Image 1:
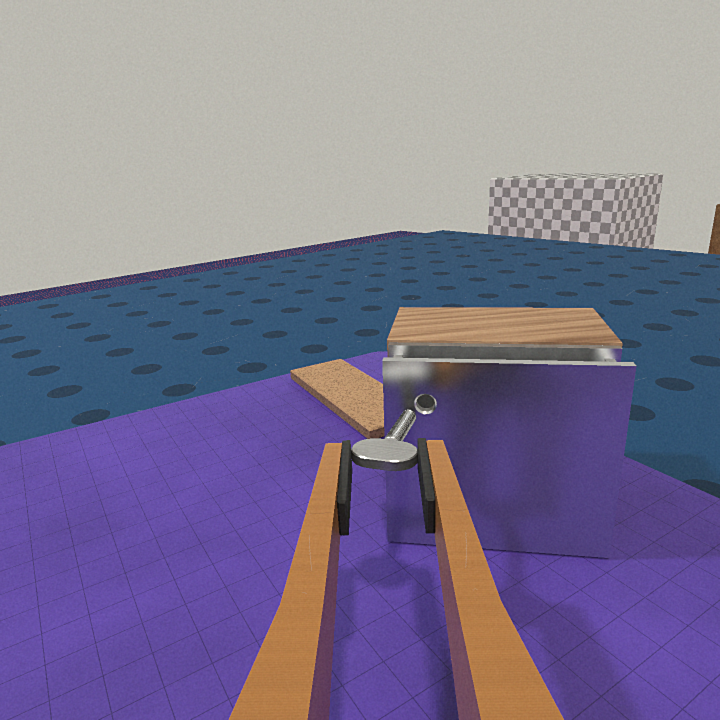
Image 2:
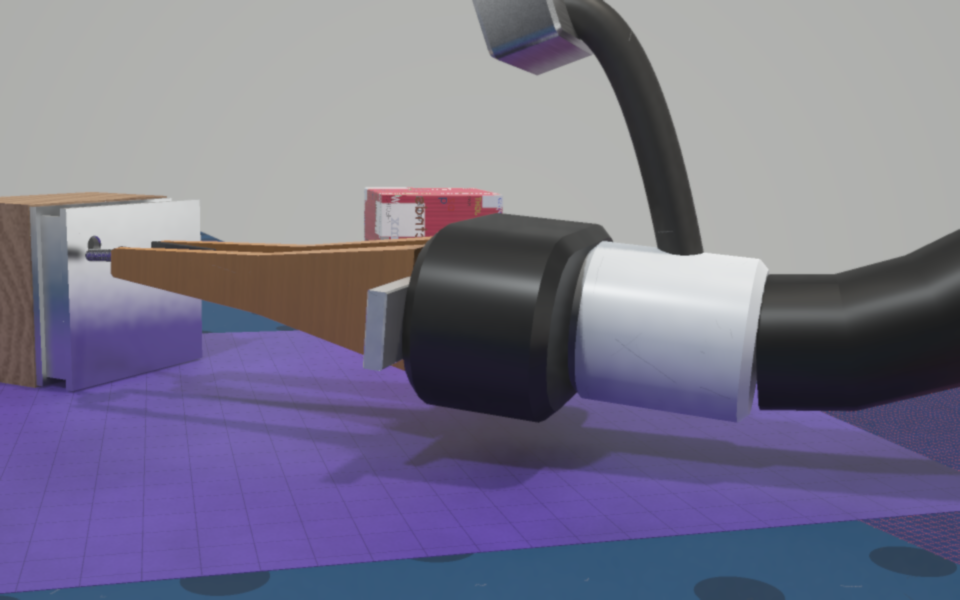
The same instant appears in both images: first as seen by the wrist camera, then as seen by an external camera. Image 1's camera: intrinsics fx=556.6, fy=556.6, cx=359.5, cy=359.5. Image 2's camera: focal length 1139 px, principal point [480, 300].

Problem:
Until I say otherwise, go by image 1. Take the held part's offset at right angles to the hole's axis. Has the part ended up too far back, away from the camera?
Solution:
Yes
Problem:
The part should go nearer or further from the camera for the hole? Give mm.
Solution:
Nearer, 4.1 mm.
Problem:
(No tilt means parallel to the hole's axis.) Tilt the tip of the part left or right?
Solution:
Left
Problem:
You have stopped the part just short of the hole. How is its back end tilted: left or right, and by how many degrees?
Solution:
Left, 9°
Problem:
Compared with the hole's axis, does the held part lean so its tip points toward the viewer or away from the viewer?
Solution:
Away
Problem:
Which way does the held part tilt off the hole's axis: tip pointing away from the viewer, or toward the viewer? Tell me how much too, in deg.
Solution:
Away, 3°
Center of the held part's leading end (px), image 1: [408, 416]
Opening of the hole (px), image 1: [425, 403]
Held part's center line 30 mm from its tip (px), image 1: [382, 456]
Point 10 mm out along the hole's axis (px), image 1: [423, 417]
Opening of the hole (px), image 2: [94, 244]
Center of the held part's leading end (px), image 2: [90, 255]
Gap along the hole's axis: 2.7 mm
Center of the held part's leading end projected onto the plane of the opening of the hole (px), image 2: [84, 254]
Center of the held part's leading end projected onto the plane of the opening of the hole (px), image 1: [409, 412]
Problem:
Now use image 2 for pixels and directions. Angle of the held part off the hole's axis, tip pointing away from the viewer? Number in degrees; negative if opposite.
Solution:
9
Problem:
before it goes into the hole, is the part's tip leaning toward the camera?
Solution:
no
